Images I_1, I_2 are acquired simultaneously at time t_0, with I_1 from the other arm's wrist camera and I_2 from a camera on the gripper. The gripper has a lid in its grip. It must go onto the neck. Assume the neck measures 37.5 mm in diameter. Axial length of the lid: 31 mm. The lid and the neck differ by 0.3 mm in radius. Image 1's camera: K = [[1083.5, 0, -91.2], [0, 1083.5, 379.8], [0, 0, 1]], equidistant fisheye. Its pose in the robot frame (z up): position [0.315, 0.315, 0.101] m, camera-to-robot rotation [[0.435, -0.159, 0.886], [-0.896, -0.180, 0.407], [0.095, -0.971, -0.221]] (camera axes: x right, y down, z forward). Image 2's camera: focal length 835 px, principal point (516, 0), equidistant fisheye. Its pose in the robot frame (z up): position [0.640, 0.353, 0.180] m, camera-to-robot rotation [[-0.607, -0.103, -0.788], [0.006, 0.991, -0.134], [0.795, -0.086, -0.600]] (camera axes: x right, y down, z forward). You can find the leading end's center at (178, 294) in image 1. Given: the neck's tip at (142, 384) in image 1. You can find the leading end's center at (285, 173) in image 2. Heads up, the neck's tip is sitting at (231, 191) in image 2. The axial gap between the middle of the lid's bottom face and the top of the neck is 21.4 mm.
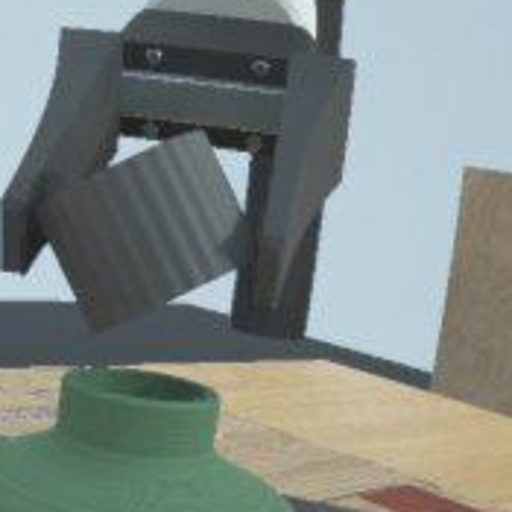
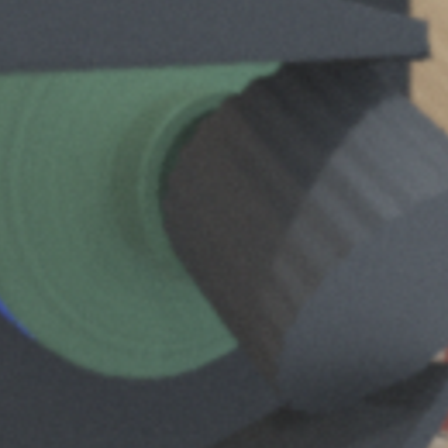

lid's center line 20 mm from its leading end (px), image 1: (140, 216)
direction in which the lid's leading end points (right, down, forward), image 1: [0.43, 0.90, -0.01]
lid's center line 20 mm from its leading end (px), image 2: (360, 255)
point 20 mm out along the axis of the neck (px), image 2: (298, 201)
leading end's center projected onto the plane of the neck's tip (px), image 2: (214, 165)
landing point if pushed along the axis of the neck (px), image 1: (165, 385)

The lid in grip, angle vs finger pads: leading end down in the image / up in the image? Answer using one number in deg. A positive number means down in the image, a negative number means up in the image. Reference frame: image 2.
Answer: -33

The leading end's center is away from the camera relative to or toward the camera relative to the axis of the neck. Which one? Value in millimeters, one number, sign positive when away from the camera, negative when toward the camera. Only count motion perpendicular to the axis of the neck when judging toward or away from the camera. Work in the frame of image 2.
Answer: -4

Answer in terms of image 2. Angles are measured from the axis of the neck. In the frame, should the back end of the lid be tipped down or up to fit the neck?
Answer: up
